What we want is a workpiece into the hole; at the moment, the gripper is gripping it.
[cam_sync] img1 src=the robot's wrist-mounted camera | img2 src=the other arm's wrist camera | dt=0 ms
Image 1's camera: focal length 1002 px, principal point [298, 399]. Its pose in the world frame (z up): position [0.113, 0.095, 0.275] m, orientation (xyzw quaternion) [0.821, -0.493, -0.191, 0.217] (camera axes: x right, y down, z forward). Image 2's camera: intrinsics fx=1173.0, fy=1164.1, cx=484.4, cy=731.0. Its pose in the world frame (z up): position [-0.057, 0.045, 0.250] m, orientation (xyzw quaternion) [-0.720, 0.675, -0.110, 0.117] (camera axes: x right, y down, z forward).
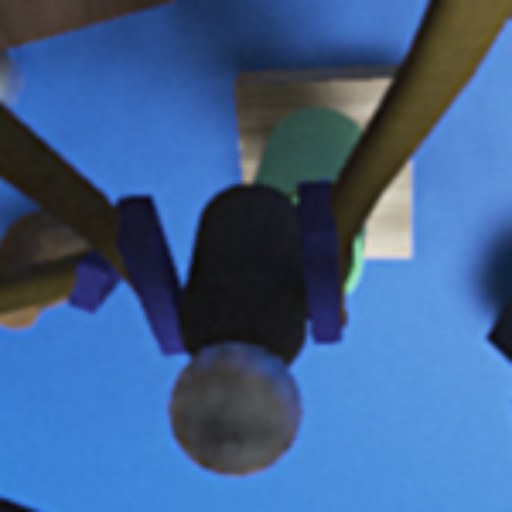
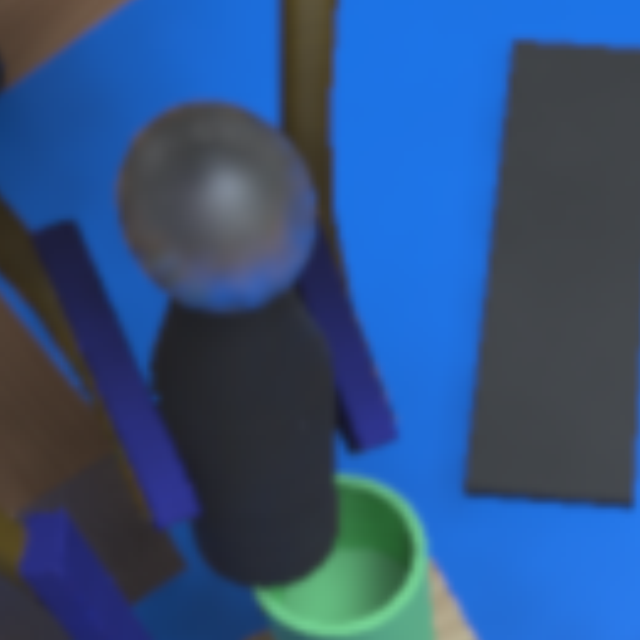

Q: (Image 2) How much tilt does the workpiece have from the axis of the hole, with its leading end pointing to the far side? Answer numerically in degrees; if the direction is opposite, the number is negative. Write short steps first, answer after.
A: Leading end at [266, 527]
50 mm back along its center line: [231, 300]
If it were straight, that would be at [187, 312]
The difference has a component of 1.8 px to the far side
At about 7.31 px/mm, that's 1.8 / 7.31 = 0.2 mm
Its rear end leans asin(0.2 / 50) = 0° that way
Final answer: 0

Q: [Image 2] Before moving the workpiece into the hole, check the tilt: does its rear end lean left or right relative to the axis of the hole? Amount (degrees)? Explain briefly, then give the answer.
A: Leading end at [266, 527]
50 mm back along its center line: [231, 300]
If it were straight, that would be at [187, 312]
The difference has a component of 45.8 px right
At about 8.97 px/mm, that's 45.8 / 8.97 = 5.1 mm
Its rear end leans asin(5.1 / 50) = 6° that way, so its leading end points left
Final answer: Right, 6°

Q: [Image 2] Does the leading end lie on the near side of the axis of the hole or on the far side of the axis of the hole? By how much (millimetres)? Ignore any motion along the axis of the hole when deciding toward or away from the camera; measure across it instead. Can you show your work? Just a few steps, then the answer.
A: Image 2: leading end at [266, 527], hole at [336, 553]
Image 1: leading end at [251, 233], hole at [296, 255]
Let g be the gap along the axis, d the offset away from image 2's camera, and s the offset to the right in image 2
s ≈ -9.0 mm
In image 2 it looks 6.3 mm out along the axis: 0.47 g + 0.88 d + 0.05 s = 6.3
In image 1 it looks -2.1 mm out along the axis: 0.43 g - 0.89 d - 0.13 s = -2.1
Solving: g = 3.9 mm, d = 5.6 mm
Final answer: Far side, 5.6 mm

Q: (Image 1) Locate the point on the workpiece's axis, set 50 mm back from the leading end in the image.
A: [239, 362]

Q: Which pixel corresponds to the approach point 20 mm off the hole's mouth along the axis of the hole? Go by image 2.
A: [318, 486]

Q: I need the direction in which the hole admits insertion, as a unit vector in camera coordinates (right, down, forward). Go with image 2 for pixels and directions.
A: [0.00, 0.32, 0.95]

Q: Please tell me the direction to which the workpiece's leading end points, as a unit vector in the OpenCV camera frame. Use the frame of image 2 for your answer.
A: [-0.10, 0.35, 0.93]

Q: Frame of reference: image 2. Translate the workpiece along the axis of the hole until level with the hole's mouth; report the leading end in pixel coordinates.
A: [270, 539]

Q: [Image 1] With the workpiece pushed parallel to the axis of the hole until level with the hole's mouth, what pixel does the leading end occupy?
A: [254, 226]

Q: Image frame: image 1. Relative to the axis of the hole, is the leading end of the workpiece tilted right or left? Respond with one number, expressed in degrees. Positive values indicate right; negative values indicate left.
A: -6

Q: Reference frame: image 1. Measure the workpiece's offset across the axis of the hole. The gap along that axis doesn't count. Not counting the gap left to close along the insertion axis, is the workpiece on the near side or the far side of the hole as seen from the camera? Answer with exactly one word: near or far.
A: near
